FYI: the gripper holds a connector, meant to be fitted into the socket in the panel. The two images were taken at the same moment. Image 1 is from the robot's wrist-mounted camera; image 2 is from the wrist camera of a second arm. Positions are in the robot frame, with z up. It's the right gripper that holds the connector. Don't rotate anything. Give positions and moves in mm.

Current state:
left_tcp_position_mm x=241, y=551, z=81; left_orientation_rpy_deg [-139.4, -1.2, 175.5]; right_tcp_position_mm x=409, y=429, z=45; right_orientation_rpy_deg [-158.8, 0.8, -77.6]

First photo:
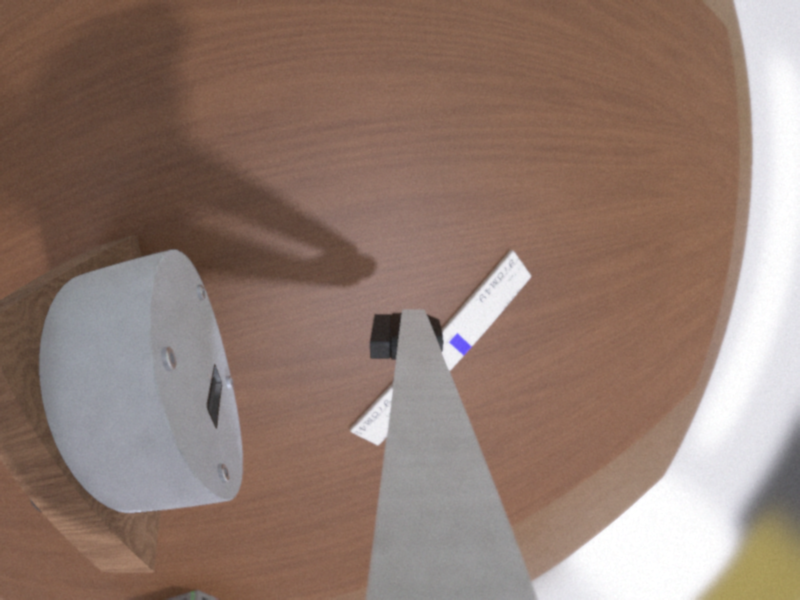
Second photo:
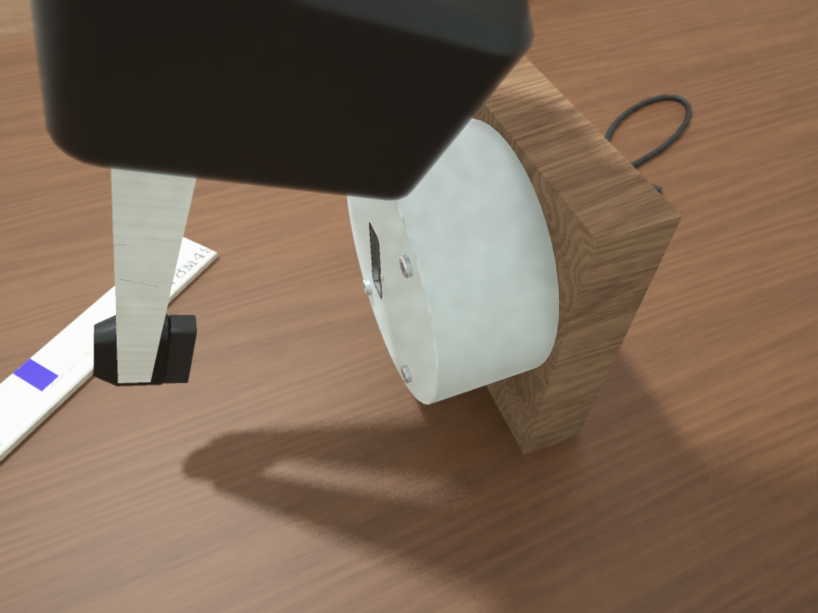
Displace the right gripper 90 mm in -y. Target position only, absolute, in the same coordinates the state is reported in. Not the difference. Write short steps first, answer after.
Now at x=409, y=429, z=45
Move by x=0, y=-90, z=0
x: 409 + 0 = 409
y: 429 - 90 = 339
z: 45 + 0 = 45
Answer: x=409, y=339, z=45
